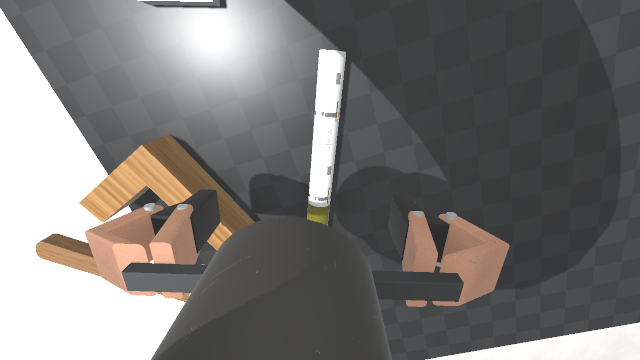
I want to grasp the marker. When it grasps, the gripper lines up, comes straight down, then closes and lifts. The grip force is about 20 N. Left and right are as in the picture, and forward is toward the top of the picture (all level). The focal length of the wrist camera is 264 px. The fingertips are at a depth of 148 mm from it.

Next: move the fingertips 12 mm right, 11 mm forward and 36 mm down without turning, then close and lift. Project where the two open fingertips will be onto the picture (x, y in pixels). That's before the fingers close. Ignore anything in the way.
[254, 166] and [398, 170]

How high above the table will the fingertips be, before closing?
15 mm

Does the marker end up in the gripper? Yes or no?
No
